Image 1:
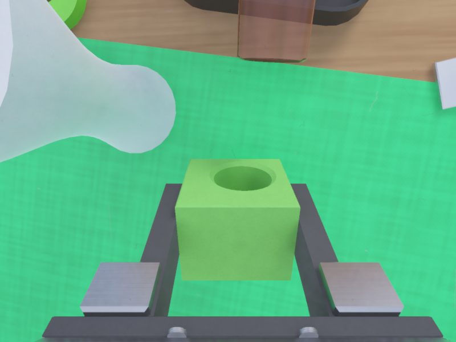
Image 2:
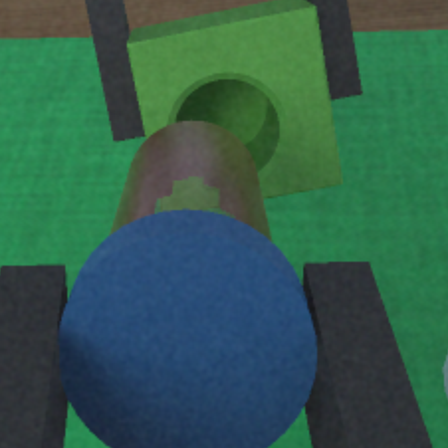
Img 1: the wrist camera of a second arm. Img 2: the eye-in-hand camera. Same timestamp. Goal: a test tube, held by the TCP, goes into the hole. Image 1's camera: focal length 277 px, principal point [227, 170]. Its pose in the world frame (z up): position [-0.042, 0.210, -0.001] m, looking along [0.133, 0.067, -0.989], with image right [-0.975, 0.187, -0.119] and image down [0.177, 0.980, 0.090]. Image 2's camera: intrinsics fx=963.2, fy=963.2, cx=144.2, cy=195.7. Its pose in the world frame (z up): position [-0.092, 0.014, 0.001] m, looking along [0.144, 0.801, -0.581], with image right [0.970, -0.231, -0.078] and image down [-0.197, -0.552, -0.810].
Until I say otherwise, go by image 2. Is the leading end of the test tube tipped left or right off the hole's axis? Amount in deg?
right, 1.8°
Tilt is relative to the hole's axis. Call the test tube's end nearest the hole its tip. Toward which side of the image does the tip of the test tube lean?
Right
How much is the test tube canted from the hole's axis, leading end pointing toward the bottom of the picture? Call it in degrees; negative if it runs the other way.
-0.1
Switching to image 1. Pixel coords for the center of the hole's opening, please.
[242, 174]
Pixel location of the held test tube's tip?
[271, 60]
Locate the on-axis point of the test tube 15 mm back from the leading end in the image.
[275, 17]
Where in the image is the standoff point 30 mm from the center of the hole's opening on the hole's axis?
[244, 112]
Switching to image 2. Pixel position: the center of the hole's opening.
[227, 133]
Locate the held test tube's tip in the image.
[192, 183]
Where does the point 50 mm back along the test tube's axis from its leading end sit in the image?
[189, 262]
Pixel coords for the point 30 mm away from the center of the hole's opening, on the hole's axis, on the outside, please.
[234, 159]
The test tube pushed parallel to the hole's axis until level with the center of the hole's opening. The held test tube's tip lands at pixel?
[188, 133]
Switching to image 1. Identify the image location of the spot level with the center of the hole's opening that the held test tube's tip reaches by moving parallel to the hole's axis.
[263, 176]
